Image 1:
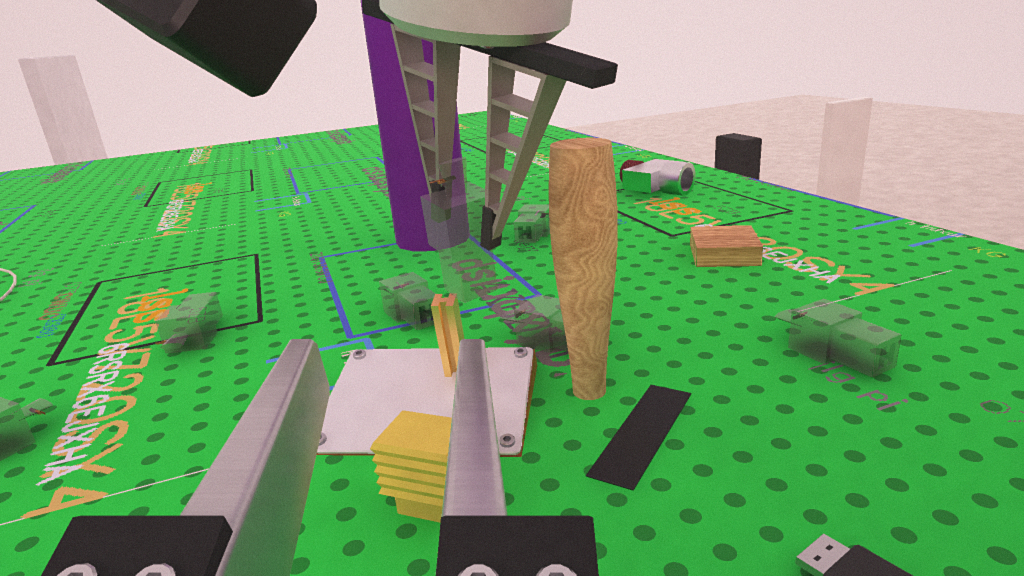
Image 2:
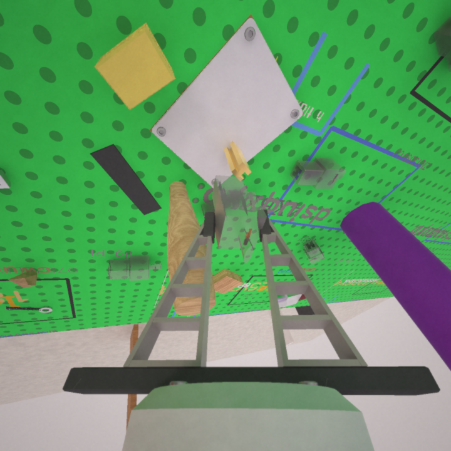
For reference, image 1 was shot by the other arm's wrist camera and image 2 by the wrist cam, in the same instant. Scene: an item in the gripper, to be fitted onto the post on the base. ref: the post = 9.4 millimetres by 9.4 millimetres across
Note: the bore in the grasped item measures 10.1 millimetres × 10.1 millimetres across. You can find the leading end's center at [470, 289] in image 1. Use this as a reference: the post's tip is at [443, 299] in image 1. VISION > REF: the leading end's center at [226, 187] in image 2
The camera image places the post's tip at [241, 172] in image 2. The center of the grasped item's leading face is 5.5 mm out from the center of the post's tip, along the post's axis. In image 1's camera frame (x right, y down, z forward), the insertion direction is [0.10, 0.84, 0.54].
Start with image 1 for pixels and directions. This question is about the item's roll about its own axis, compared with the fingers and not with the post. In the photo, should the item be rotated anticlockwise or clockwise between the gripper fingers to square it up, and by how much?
It should be rotated 14° anticlockwise between the fingers.
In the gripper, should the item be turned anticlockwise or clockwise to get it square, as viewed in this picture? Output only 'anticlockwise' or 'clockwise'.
anticlockwise
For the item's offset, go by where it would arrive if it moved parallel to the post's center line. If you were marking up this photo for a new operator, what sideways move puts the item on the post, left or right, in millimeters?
Left, 12 mm
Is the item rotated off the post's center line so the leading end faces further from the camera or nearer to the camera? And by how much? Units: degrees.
Nearer, 4 degrees
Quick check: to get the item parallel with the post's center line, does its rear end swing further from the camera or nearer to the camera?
Nearer
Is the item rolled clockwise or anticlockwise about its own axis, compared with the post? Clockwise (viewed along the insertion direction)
Anticlockwise
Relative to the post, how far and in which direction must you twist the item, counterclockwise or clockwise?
Twist it 40° clockwise.
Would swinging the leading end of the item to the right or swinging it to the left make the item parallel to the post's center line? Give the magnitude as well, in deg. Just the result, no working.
Right, 1 degree
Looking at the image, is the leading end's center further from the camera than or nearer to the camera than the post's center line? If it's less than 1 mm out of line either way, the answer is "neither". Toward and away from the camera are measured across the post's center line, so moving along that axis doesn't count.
Nearer
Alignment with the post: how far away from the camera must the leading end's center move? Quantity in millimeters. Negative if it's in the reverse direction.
4
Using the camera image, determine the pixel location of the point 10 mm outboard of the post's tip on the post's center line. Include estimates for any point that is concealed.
[440, 279]
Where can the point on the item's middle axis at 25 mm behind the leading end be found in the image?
[462, 233]
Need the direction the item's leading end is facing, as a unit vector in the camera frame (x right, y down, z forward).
[0.09, 0.87, 0.49]
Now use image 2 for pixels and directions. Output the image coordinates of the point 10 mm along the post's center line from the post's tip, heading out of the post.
[244, 179]
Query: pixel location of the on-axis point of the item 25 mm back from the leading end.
[234, 212]
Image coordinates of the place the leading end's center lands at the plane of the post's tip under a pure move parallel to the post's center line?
[225, 183]
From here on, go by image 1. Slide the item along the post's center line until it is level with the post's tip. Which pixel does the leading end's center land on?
[472, 300]
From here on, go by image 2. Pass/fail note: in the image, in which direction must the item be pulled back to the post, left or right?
Right
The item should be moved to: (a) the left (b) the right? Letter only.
b
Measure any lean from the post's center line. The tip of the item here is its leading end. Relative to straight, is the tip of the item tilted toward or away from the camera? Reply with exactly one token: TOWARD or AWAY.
TOWARD
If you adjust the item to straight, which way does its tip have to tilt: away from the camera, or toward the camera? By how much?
Away from the camera, 3 degrees
